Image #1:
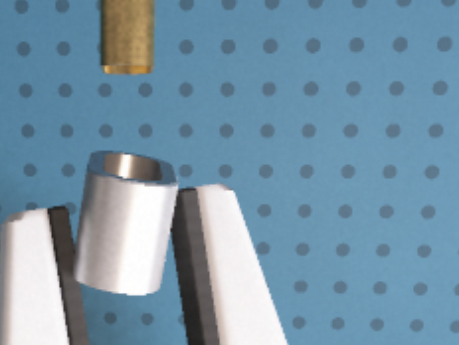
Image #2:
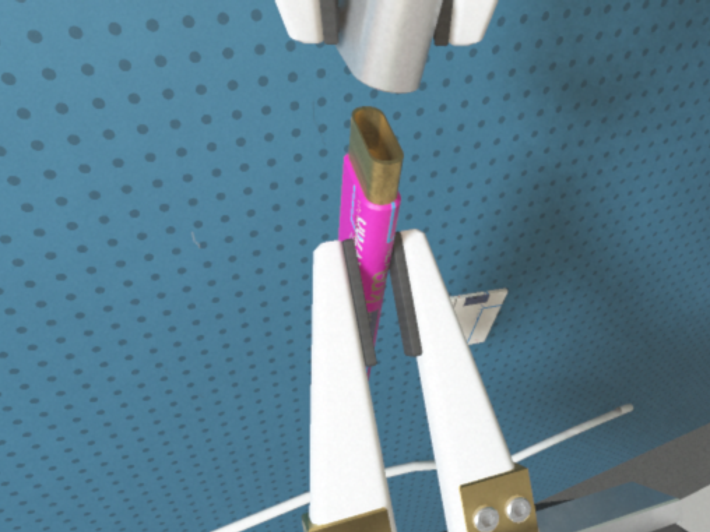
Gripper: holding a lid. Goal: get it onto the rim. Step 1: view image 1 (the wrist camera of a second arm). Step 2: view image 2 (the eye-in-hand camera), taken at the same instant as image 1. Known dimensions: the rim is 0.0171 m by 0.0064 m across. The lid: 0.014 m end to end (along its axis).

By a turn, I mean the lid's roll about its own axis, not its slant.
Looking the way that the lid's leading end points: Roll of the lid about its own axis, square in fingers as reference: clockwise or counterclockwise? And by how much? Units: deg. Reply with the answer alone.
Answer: counterclockwise, 19°

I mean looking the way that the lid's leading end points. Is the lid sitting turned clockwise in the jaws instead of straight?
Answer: no

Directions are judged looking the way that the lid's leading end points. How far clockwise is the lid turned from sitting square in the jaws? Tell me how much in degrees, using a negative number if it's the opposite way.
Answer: -19
